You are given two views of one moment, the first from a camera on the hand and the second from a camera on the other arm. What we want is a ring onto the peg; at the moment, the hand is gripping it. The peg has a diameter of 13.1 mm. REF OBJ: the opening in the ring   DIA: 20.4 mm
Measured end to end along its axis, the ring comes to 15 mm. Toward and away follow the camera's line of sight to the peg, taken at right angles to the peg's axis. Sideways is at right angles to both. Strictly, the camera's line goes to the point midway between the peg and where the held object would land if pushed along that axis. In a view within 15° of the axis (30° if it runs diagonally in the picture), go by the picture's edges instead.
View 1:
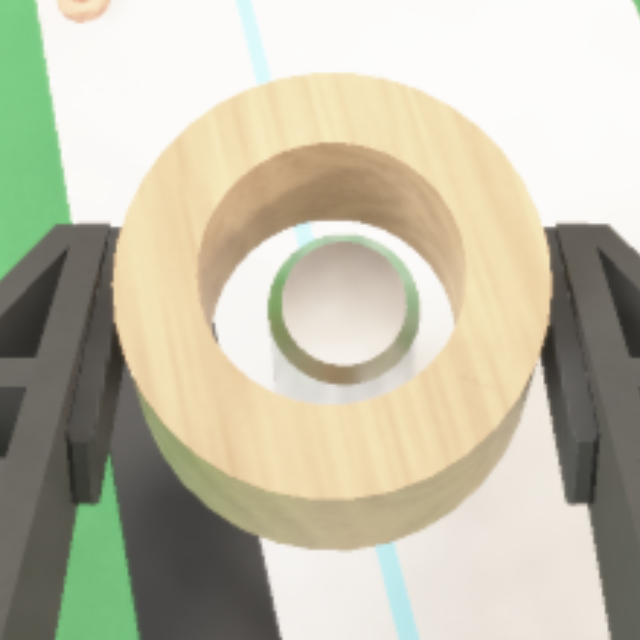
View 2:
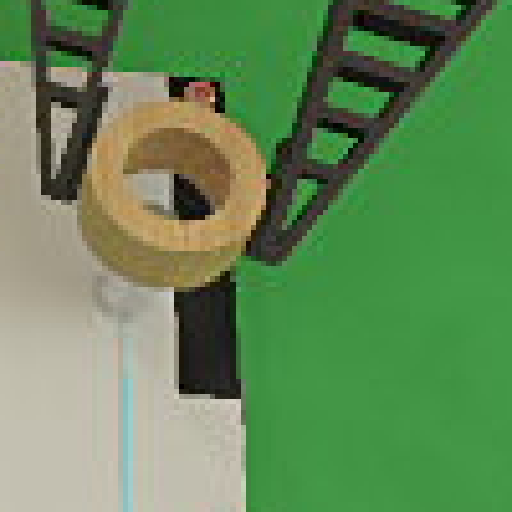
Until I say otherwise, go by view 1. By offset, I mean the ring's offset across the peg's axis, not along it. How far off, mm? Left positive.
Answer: 0.9 mm

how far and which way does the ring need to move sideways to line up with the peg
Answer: 0.9 mm right
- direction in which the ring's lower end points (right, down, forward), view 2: [-0.04, 0.49, 0.87]
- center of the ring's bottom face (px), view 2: (160, 215)

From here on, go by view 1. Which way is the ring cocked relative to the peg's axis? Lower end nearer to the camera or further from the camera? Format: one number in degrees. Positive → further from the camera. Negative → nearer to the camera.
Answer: -0.4
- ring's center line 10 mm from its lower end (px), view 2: (172, 188)
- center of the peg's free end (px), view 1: (344, 301)
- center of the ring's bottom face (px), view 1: (333, 336)
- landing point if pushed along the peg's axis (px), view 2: (160, 216)

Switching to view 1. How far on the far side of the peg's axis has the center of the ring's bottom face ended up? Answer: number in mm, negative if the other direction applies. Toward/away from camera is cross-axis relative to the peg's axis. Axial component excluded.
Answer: -3.0

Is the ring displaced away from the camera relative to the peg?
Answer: No
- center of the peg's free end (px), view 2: (152, 227)
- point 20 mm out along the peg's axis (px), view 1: (345, 203)
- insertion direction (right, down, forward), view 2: [-0.03, 0.49, 0.87]
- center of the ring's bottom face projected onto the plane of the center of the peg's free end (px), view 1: (333, 337)
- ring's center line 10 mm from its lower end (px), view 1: (332, 291)
